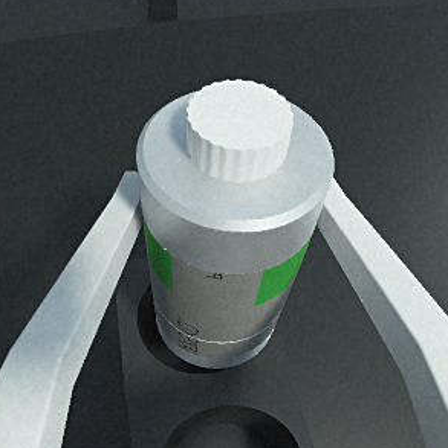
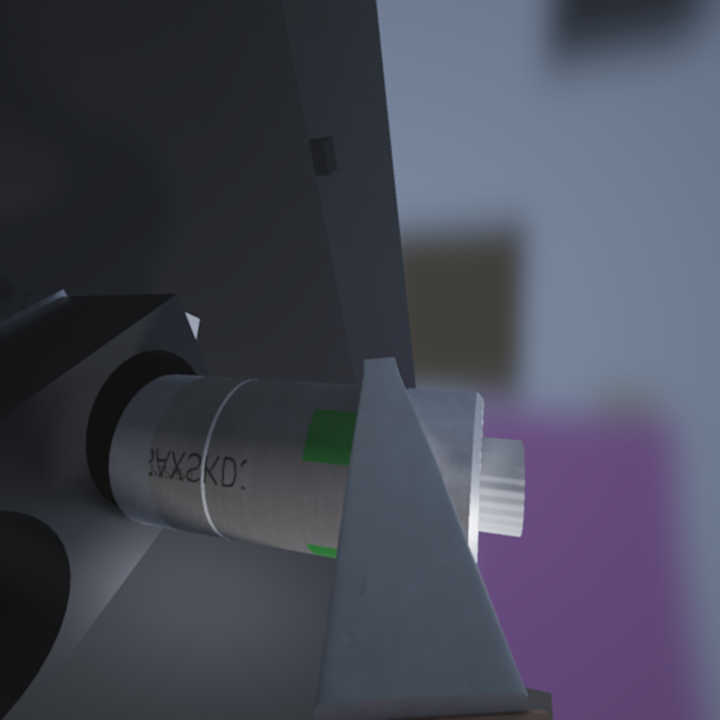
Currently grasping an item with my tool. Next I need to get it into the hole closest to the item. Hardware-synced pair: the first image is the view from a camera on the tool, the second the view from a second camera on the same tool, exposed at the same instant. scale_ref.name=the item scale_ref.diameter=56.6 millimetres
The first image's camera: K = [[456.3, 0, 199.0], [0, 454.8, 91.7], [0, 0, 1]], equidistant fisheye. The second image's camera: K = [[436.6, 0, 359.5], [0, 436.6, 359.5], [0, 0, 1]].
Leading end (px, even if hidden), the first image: (215, 315)
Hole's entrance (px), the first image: (199, 315)
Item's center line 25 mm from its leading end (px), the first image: (218, 293)
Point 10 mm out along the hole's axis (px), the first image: (199, 308)
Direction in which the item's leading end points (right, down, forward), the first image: [-0.02, 0.78, 0.62]
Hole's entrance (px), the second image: (156, 428)
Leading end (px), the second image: (165, 446)
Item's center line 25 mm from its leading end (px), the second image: (221, 453)
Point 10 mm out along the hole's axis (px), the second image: (178, 430)
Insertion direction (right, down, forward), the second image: [-0.95, -0.02, 0.31]
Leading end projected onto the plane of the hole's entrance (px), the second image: (160, 446)
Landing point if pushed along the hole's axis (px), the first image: (215, 317)

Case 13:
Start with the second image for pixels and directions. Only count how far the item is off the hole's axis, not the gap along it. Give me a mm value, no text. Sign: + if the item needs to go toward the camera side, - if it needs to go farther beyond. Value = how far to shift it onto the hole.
4.1

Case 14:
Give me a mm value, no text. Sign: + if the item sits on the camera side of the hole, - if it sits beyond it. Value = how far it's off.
-4.1

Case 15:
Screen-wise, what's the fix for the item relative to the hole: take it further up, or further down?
Take it further up on the screen.

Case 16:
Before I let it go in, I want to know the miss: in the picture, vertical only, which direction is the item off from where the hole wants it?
Down

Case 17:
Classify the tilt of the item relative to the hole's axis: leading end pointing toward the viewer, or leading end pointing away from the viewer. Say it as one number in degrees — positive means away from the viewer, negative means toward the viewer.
-2

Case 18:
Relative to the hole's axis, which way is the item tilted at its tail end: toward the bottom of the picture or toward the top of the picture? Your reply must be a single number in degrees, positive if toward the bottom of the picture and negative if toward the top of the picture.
0

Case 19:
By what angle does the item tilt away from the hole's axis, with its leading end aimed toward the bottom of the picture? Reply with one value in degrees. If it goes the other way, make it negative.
0

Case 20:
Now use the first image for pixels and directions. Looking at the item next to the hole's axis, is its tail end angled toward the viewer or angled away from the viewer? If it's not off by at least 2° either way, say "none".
none
